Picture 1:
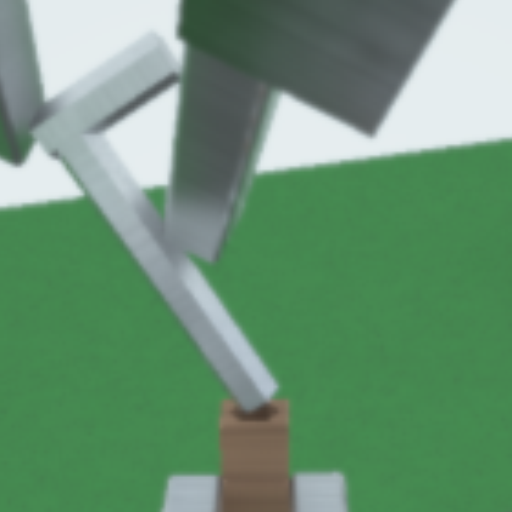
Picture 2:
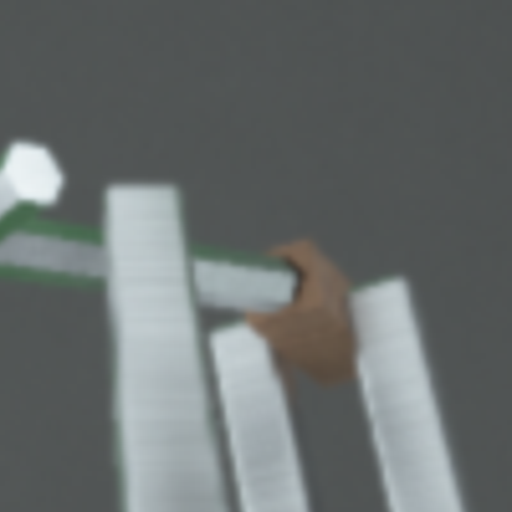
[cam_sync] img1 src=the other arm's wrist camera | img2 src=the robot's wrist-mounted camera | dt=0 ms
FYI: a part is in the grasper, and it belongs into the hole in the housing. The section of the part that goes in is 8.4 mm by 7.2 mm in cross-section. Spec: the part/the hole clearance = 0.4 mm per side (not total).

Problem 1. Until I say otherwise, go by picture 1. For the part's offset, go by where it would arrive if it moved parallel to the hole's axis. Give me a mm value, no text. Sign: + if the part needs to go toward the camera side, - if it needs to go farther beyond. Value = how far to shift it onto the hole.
-2
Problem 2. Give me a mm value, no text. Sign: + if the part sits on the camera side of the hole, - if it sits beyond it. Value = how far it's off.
2
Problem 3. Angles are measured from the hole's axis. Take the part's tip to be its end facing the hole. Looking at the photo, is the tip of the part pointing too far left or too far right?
It's pointing too far right.
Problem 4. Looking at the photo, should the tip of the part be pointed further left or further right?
It should be pointed further left.
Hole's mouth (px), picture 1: (254, 411)
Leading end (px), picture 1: (259, 399)
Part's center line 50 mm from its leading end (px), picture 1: (86, 154)
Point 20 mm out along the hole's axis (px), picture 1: (250, 305)
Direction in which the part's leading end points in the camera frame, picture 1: [0.52, 0.74, 0.42]
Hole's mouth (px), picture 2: (277, 282)
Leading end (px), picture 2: (279, 285)
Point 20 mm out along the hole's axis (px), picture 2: (232, 240)
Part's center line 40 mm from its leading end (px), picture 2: (53, 253)
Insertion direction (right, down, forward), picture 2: [0.44, 0.33, 0.83]
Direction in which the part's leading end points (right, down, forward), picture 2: [0.83, 0.14, 0.53]
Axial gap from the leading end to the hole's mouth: 3 mm
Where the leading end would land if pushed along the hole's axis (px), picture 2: (285, 292)
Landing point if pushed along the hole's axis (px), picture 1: (259, 415)
